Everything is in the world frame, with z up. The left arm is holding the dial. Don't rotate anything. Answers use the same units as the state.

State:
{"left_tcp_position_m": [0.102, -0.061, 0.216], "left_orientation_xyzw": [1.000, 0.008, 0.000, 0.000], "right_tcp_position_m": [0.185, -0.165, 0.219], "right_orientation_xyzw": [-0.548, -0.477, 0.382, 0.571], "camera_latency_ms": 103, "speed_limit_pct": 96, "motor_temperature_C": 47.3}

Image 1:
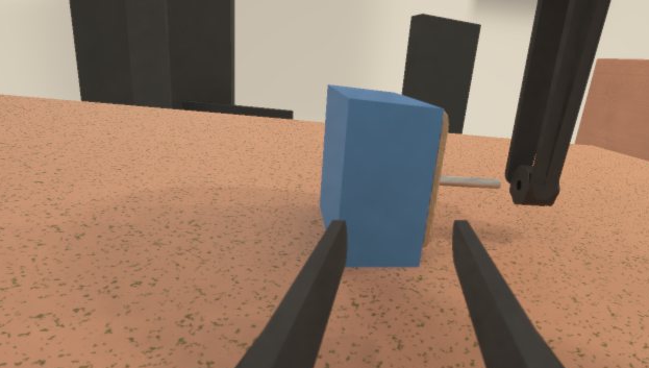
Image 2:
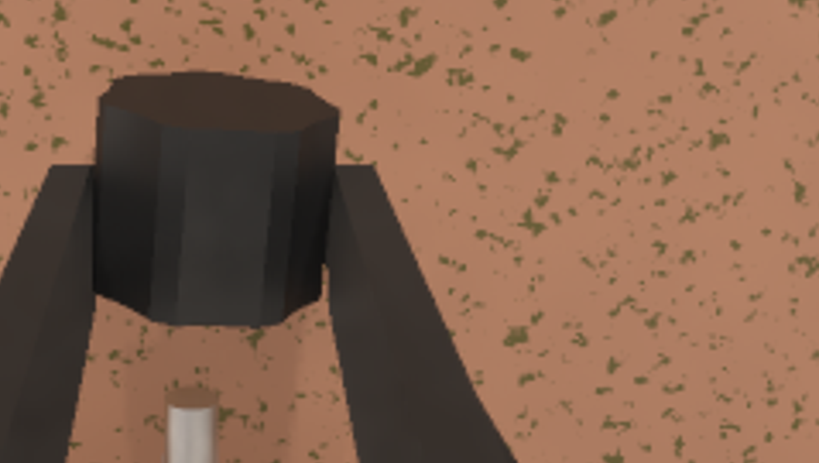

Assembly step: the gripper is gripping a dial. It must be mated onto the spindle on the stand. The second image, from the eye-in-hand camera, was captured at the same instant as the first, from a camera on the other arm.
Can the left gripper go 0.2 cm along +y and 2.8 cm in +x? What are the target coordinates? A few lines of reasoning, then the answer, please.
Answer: Now at [0.102, -0.061, 0.216]
Move by [0.028, 0.002, 0.000]
x: 0.102 + 0.028 = 0.130
y: -0.061 + 0.002 = -0.059
z: 0.216 + 0.000 = 0.216
=> [0.130, -0.059, 0.216]
